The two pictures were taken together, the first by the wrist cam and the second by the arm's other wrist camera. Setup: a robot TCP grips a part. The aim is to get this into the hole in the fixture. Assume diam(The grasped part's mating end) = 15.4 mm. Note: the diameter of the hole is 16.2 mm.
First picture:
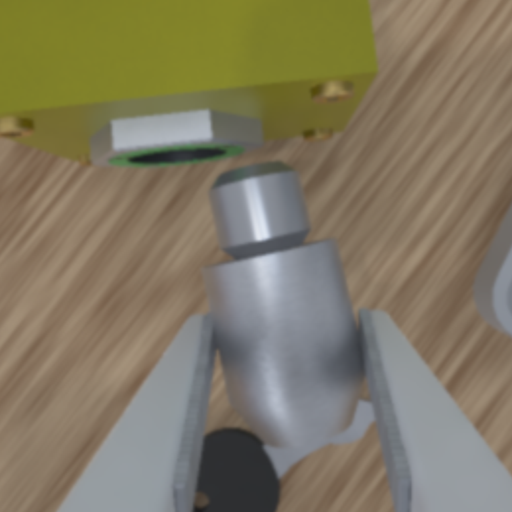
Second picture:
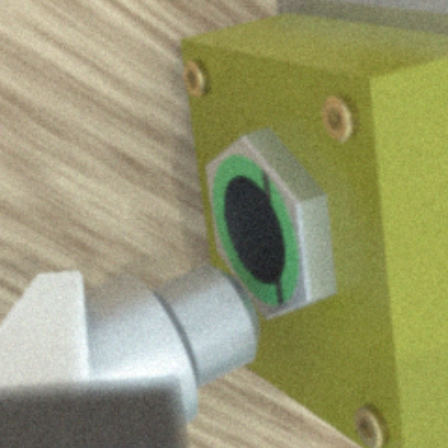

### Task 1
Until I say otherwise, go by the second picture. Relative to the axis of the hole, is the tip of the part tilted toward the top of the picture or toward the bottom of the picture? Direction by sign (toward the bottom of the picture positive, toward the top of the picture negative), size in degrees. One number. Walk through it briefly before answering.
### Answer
Tip at (238, 307)
20 mm back along its center line: (118, 365)
If it were straight, that would be at (115, 351)
The difference has a component of 14.4 px toward the bottom of the picture
At about 7.35 px/mm, that's 14.4 / 7.35 = 2.0 mm
Its back end leans asin(2.0 / 20) = 6° that way, so its tip points toward the top of the picture
Final answer: -6
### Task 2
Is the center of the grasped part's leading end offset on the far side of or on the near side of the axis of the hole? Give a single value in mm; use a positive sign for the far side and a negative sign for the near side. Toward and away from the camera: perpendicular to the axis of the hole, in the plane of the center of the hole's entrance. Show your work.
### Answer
The second picture: tip at (238, 307), hole at (253, 230)
The first picture: tip at (250, 168), hole at (177, 156)
Let g be the gap along the axis, d the offset away from the second picture's camera, and s the offset downward in the second picture
s ≈ 9.7 mm
In the second picture it looks 5.6 mm out along the axis: 0.89 g + 0.46 d - 0.02 s = 5.6
In the first picture it looks 11.7 mm across the axis (right is positive): 0.58 d + 0.82 s = 11.7
Solving: g = 3.2 mm, d = 6.5 mm
Final answer: 6.5
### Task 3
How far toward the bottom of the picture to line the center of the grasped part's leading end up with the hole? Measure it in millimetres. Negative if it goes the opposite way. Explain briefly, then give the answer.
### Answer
Tip at (238, 307), hole at (253, 230)
Gap along the axis ≈ 3.2 mm
Pushed straight in, it lands at (256, 300)
Its miss has a component of 68.0 px toward the bottom of the picture
Scale that way ≈ 7.02 px/mm
Offset = 68.0 / 7.02 = 9.7 mm
Final answer: -9.7
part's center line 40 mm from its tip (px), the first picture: (304, 415)
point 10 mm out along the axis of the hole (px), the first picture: (183, 217)
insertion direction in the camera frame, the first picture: [-0.11, -0.99, 0.12]
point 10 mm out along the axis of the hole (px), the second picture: (192, 250)
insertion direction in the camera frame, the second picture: [0.89, -0.24, 0.37]
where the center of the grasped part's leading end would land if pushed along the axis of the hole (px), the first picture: (248, 149)
